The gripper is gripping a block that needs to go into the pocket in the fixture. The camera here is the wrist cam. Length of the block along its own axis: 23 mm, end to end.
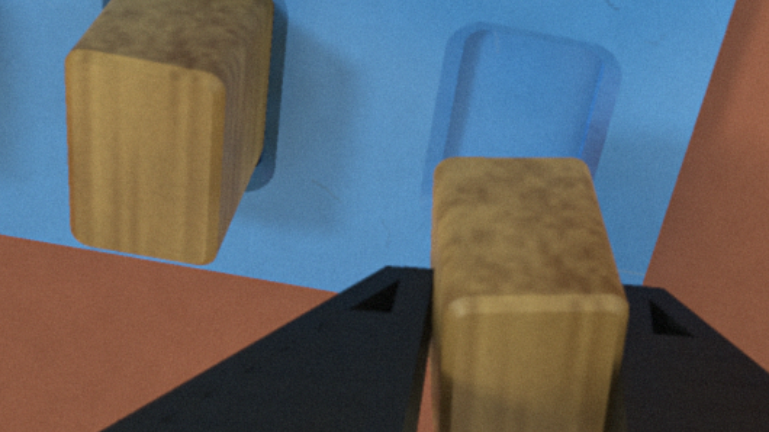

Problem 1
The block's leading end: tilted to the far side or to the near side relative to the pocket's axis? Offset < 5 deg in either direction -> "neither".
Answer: neither

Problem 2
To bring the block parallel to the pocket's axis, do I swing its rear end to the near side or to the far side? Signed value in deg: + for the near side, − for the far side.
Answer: -1.5

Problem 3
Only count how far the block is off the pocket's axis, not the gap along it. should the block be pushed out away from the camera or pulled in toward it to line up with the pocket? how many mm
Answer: pulled in toward the camera, 1 mm

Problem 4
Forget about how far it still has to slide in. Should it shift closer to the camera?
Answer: Yes

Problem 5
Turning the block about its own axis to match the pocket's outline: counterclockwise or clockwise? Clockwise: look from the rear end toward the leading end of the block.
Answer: clockwise

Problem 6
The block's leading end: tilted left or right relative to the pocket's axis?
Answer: left

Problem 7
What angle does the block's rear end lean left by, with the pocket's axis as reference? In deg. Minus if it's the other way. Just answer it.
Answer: -8.5

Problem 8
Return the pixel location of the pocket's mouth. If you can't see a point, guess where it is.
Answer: x=516, y=141

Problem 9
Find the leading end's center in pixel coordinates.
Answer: x=504, y=251

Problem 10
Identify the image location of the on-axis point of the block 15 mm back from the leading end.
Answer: x=519, y=347

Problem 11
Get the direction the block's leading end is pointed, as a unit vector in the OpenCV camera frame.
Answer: [-0.13, -0.54, 0.83]

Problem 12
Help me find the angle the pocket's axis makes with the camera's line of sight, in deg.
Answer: 32.7

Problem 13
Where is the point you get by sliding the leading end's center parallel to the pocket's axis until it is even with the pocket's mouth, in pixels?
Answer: x=514, y=149

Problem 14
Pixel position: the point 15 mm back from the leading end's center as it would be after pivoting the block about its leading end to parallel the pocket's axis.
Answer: x=495, y=349
